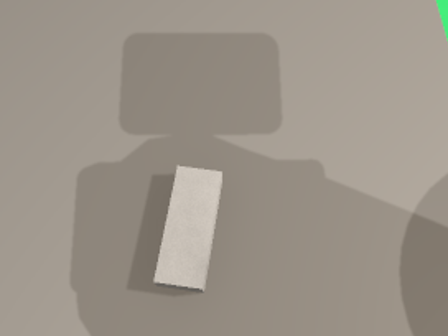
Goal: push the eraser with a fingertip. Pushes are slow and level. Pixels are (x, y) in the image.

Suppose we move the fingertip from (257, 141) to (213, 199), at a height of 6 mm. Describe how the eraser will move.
It slides, and turns counterclockwise by about 10° (seen from above).
